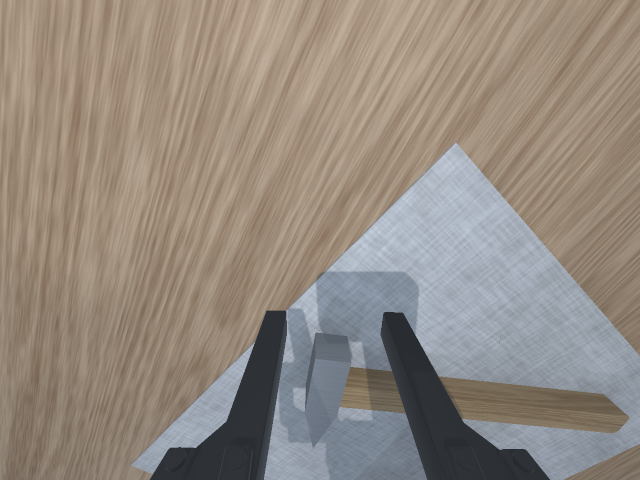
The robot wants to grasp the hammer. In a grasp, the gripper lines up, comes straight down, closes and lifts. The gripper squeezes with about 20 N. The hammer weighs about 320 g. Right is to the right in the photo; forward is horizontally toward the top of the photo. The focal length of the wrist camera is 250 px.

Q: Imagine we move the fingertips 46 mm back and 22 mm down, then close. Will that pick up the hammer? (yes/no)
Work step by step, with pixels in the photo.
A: Open fingertips: (293, 356) and (366, 357)
Their height above the table: 16 mm
Way in: clear.
The fingers overlap it by 7 mm from their tips.
Width at the pads: 23 mm
Once gripped, the pads press on it head-on.
Weight: about 320 g
Center of mass: (346, 387), 36 mm horizontally from the middle of where it's gripped
The pads can hold that.
Answer: yes
